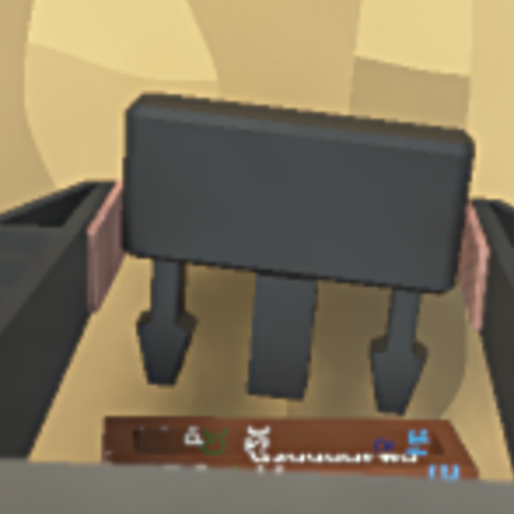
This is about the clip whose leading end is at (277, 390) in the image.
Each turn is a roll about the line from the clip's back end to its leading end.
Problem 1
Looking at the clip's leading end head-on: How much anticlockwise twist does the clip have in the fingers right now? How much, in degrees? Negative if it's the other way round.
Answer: +4

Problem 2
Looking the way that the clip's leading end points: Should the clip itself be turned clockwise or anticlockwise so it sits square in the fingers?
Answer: anticlockwise

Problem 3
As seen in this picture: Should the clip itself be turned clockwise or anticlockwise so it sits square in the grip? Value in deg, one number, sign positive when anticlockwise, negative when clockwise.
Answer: +4
